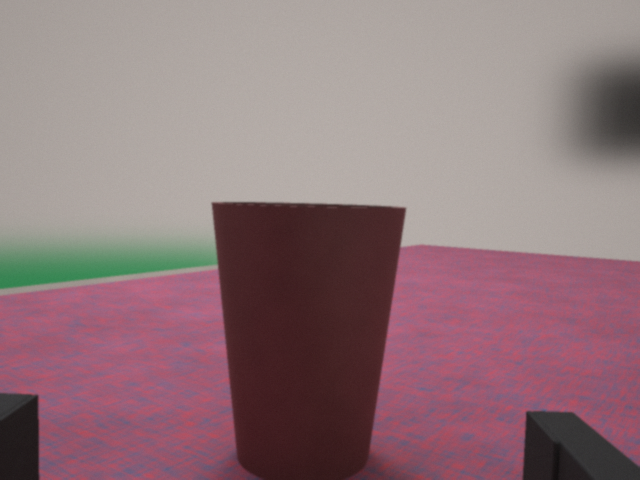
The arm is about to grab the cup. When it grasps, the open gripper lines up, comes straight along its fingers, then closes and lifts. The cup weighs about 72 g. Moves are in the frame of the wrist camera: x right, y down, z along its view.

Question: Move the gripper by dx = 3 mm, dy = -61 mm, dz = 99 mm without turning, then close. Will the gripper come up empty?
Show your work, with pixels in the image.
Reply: Open fingertips: (166, 203) and (444, 210)
Their height above the table: 102 mm
Way in: clear.
The fingers overlap it by 31 mm from their tips.
Width at the pads: 74 mm
Once gripped, the pads press on it about 10° from head-on.
Weight: about 72 g
Center of mass: (305, 336)
The pads can hold that.
Answer: No

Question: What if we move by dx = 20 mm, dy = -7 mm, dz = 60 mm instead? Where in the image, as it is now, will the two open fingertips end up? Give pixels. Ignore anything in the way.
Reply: (187, 361) and (521, 372)

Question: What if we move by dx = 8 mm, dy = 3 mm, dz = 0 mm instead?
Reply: (73, 459) and (557, 476)
